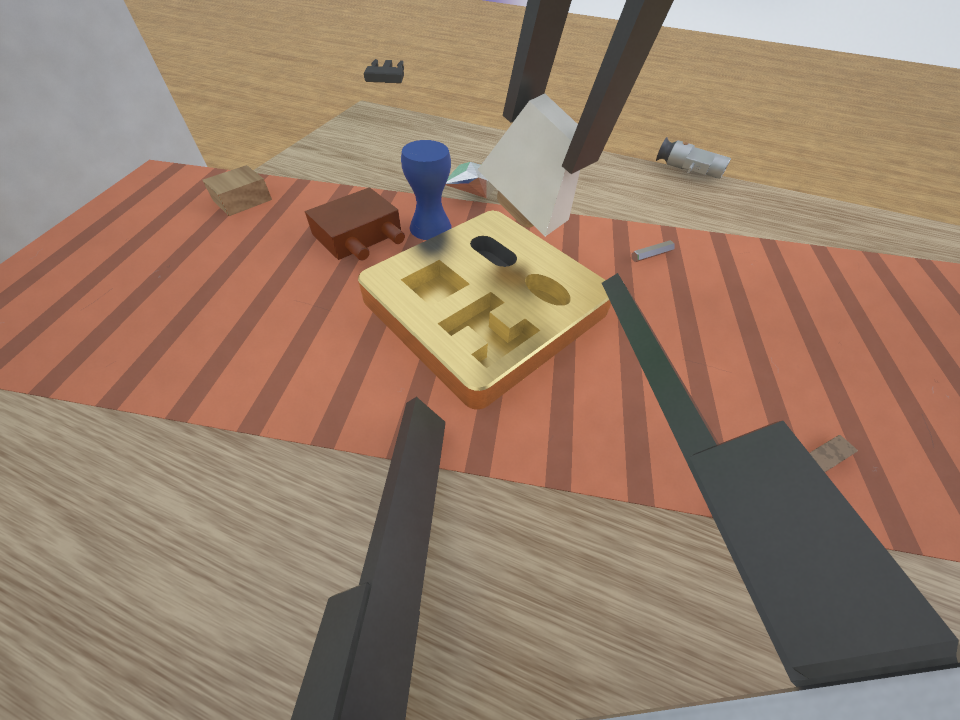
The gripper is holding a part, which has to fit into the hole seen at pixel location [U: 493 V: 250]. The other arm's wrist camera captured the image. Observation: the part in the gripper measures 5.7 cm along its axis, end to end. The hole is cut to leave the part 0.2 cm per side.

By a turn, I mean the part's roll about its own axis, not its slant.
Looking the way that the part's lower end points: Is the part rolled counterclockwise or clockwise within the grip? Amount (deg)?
Counterclockwise, 5°

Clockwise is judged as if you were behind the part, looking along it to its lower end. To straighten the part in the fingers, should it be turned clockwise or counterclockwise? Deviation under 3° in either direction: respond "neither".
Clockwise

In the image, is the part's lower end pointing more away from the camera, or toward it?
Away
